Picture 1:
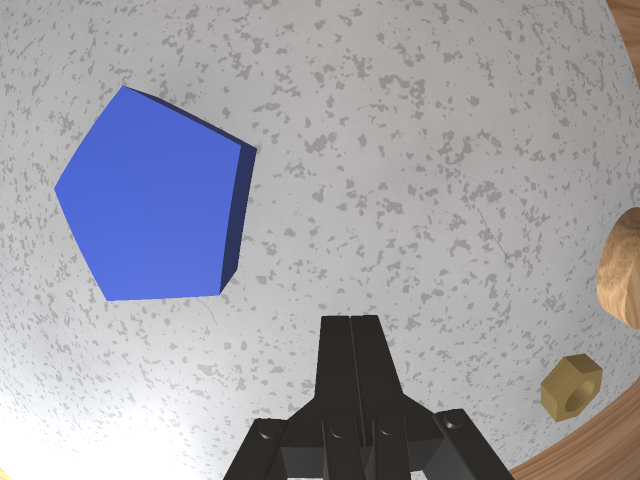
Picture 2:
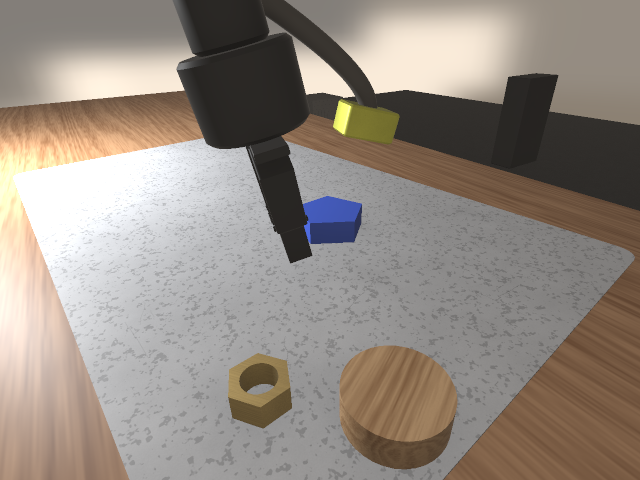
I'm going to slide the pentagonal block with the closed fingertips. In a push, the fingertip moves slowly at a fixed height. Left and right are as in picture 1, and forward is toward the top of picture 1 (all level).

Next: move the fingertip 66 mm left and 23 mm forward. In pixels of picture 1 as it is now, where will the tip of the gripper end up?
(146, 269)

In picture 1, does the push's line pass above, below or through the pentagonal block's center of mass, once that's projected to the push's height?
Below it

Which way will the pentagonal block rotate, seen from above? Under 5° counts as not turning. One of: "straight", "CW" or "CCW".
CW
